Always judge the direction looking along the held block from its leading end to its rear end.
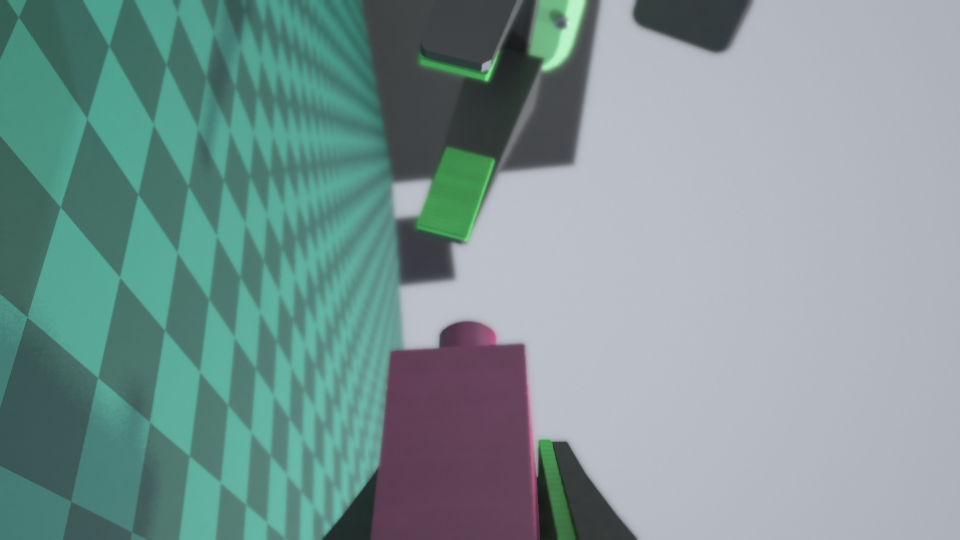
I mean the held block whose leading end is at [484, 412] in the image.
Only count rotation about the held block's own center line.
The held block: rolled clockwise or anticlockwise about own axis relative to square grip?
clockwise
